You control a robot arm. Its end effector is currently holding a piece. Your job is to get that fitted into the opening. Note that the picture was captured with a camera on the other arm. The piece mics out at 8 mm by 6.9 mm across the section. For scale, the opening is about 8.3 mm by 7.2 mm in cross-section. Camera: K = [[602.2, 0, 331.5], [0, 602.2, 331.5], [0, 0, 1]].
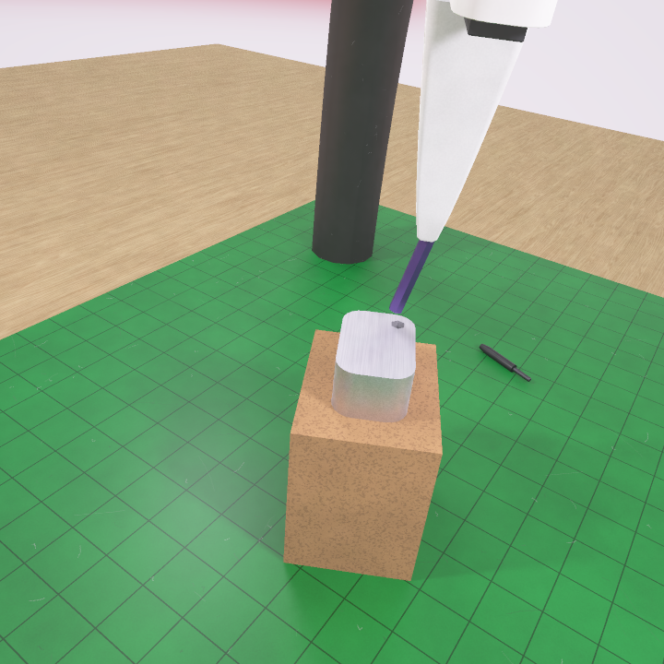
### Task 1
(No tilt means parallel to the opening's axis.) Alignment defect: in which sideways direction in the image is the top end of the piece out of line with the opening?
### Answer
Right
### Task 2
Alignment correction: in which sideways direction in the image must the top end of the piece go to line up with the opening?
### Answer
Left
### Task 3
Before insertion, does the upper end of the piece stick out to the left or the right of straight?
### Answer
right
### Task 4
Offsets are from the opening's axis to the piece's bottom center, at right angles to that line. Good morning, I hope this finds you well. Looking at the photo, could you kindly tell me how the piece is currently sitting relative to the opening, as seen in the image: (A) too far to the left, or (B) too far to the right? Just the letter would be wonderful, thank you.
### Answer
A
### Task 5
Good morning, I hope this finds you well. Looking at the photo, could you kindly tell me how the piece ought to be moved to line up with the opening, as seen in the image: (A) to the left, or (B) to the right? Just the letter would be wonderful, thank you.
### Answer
B
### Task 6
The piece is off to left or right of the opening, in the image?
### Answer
Left
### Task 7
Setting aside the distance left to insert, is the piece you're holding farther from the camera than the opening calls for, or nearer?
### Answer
Farther
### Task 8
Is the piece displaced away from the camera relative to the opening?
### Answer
Yes
